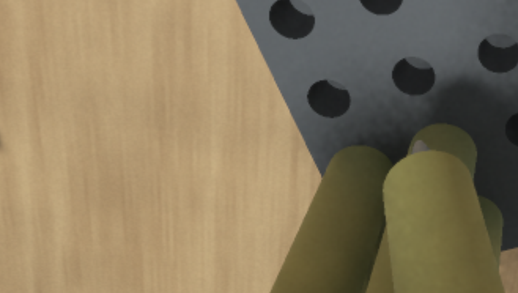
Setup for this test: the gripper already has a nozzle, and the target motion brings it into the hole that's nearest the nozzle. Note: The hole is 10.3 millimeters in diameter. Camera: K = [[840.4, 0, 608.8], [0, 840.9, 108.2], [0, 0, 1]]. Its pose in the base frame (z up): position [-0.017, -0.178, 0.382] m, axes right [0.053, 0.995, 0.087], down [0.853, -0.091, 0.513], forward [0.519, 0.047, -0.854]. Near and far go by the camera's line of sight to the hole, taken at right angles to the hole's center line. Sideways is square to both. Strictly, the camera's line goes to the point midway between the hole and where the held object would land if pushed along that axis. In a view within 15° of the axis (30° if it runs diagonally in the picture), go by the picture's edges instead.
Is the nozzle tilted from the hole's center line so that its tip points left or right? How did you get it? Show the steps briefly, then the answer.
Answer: Tip at (419, 144)
30 mm back along its center line: (436, 227)
If it were straight, that would be at (396, 226)
The difference has a component of 38.4 px right
At about 5.76 px/mm, that's 38.4 / 5.76 = 6.7 mm
Its tail end leans asin(6.7 / 30) = 13° that way, so its tip points left
So: Left
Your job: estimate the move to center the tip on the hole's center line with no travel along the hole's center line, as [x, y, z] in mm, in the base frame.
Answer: [-1.3, -5.5, -0.2]
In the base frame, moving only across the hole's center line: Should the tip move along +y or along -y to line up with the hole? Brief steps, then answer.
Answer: Move right ≈ -5.6 mm, along [0.41, 0.91, 0.05]
Move to the far side ≈ 1.1 mm, along [0.91, -0.41, 0.07]
y: -5.6 × 0.91 + 1.1 × -0.41 = -5.5 mm
So: -y
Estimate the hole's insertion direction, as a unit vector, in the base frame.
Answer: [0.08, 0.02, -1.00]
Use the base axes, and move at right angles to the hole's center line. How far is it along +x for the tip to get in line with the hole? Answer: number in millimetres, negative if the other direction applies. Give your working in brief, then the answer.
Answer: Move right ≈ -5.6 mm, along [0.41, 0.91, 0.05]
Move to the far side ≈ 1.1 mm, along [0.91, -0.41, 0.07]
x: -5.6 × 0.41 + 1.1 × 0.91 = -1.3 mm
So: -1.3
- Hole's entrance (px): (413, 76)
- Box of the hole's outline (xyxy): [392, 56, 435, 95]
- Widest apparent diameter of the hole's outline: 44 px
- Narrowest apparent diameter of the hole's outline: 38 px
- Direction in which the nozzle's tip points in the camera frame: [-0.29, -0.46, 0.84]
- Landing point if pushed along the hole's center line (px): (437, 79)
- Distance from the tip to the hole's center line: 5.7 mm
